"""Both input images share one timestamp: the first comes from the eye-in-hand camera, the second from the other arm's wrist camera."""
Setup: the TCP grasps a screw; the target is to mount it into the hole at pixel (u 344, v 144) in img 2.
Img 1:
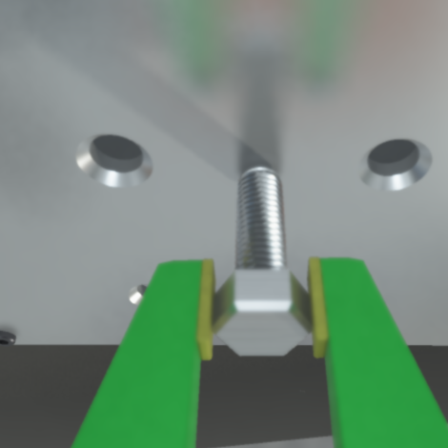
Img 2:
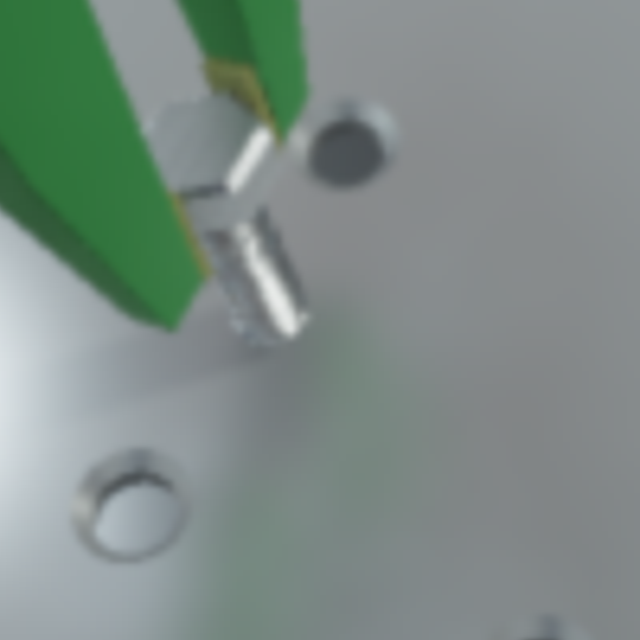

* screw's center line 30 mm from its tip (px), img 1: (262, 326)
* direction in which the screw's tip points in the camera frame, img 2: [0.14, 0.65, 0.74]
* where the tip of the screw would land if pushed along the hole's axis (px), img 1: (259, 177)
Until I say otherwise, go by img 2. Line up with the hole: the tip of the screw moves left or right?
right
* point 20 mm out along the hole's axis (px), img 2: (326, 41)
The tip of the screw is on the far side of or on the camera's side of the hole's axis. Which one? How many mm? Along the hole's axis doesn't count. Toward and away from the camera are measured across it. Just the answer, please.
camera's side, 20 mm
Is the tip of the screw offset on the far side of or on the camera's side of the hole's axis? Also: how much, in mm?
camera's side, 20 mm
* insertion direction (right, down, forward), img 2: [0.01, 0.61, 0.79]
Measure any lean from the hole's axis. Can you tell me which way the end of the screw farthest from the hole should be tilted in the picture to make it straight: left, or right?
Right
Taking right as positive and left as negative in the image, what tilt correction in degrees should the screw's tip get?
-6°
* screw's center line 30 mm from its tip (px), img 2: (199, 149)
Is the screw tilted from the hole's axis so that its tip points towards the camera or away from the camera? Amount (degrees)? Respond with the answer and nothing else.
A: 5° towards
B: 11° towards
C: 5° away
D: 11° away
A
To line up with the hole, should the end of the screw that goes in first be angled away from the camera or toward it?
away
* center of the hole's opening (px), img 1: (394, 165)
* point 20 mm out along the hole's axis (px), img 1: (412, 263)
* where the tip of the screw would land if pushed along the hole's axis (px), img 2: (275, 320)
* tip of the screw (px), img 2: (273, 314)
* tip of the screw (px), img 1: (259, 183)
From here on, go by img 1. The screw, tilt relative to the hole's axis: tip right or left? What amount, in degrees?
left, 2°
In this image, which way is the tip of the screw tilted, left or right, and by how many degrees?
Left, 2 degrees
